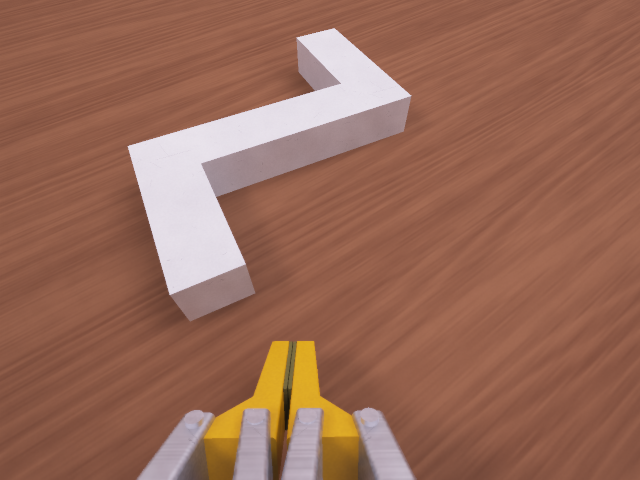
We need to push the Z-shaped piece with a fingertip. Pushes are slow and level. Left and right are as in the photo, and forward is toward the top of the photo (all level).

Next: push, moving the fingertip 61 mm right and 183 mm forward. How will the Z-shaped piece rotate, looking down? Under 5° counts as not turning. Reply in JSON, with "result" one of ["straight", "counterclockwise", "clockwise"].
{"result": "counterclockwise"}

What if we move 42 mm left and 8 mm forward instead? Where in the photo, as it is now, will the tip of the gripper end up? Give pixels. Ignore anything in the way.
[179, 336]
